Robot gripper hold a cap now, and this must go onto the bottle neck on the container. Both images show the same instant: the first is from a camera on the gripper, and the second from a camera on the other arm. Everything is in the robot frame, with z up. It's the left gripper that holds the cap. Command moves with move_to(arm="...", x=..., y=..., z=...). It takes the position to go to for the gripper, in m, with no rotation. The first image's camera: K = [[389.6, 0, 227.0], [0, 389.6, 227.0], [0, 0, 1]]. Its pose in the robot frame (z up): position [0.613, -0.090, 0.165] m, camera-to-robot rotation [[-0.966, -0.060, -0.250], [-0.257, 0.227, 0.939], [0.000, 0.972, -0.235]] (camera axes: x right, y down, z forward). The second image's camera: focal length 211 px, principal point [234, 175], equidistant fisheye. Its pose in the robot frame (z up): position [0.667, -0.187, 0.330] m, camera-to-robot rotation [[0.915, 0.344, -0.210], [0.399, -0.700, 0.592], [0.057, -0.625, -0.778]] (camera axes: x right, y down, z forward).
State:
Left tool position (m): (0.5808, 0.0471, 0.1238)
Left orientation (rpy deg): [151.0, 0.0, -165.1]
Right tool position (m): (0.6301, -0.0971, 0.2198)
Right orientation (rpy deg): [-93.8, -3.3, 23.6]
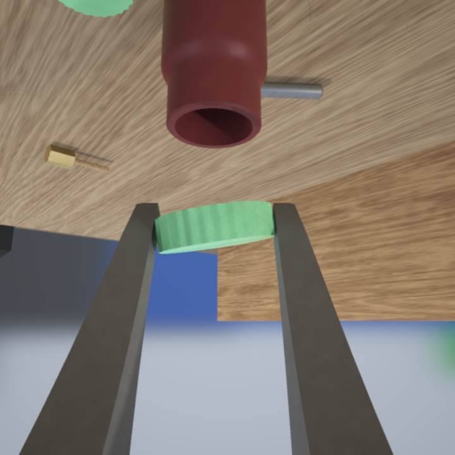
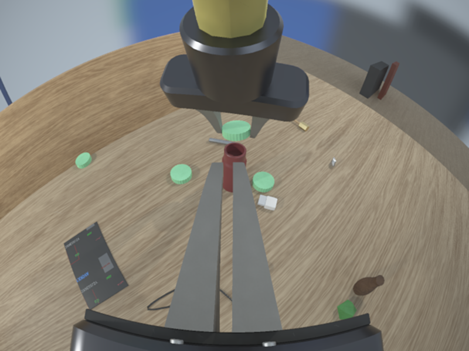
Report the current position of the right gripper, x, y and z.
(0.6301, -0.0971, 0.2198)
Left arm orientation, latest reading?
[151.0, 0.0, -165.1]
